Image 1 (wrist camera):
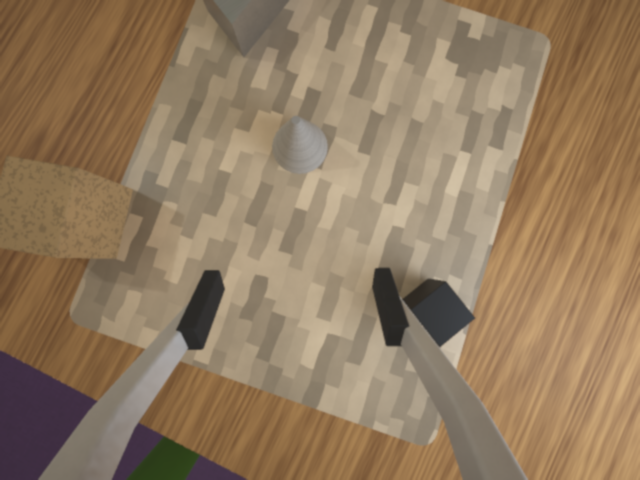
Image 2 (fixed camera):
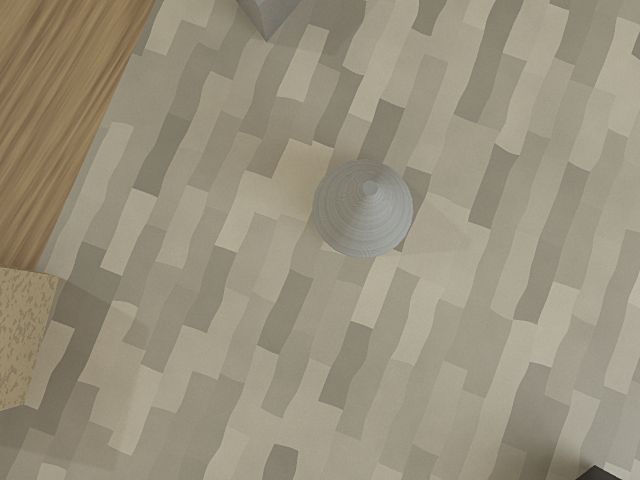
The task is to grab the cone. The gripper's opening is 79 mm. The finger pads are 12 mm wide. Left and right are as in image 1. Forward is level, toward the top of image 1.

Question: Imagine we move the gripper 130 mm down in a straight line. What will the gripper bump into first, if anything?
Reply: The table
